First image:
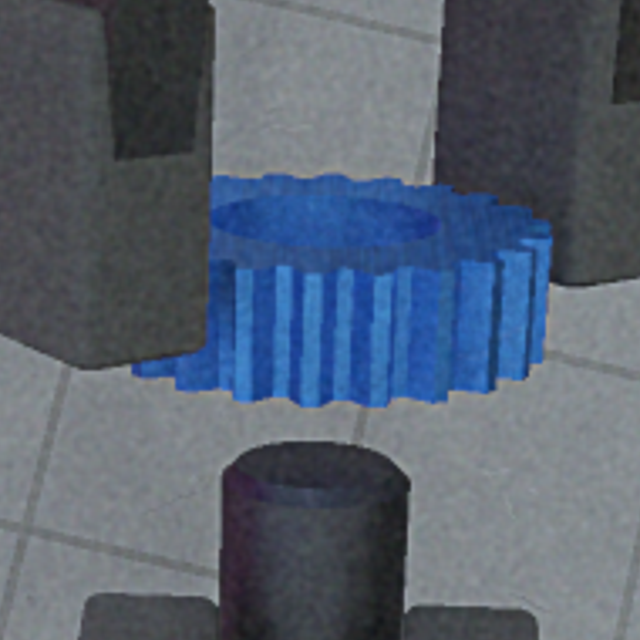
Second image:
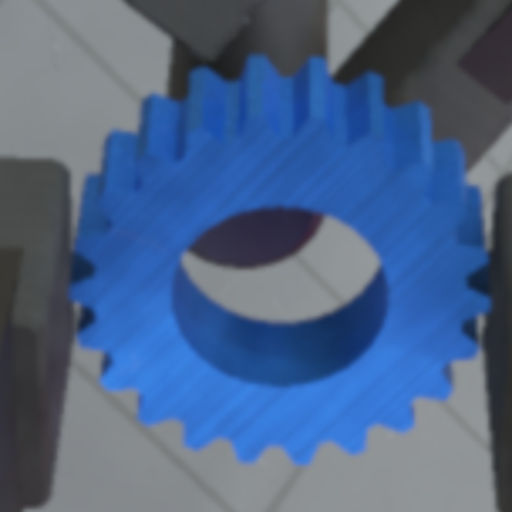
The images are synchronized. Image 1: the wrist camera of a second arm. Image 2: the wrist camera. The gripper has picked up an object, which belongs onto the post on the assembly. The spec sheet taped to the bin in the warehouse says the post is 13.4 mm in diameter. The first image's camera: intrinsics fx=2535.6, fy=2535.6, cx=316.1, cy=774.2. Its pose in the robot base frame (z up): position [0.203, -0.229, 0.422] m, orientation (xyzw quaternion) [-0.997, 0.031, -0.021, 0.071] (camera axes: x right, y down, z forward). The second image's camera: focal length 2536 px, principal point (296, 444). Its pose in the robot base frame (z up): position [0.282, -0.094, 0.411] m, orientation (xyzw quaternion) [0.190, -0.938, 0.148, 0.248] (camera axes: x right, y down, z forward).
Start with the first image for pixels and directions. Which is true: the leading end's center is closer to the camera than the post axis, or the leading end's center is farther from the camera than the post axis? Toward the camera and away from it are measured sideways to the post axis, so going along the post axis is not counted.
closer
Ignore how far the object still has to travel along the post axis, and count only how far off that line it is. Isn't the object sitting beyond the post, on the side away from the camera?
No
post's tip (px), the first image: (316, 464)
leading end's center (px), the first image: (320, 343)
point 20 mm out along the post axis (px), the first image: (326, 179)
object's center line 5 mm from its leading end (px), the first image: (322, 270)
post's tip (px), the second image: (241, 204)
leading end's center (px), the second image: (281, 235)
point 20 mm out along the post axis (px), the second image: (233, 355)
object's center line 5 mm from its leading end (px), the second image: (280, 273)
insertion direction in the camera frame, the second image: [0.01, -0.61, 0.79]
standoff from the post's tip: 10.0 mm
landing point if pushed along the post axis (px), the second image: (283, 164)
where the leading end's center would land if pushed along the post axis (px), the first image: (315, 485)
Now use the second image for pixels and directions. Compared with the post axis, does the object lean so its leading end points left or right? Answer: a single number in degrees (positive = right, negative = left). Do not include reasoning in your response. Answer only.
-0.4
